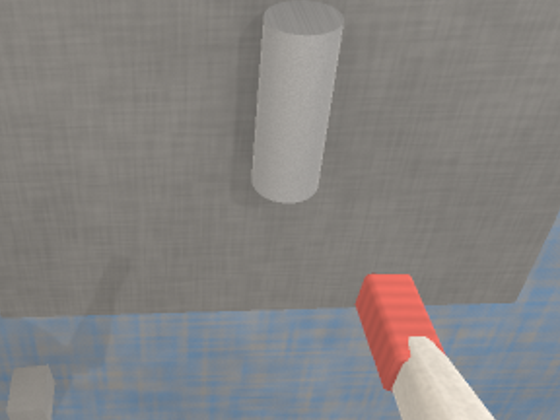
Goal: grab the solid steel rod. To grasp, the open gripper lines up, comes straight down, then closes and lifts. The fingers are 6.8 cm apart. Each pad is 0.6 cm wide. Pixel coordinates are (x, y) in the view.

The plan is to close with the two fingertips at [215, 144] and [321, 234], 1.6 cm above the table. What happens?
It slips out as the fingers close.
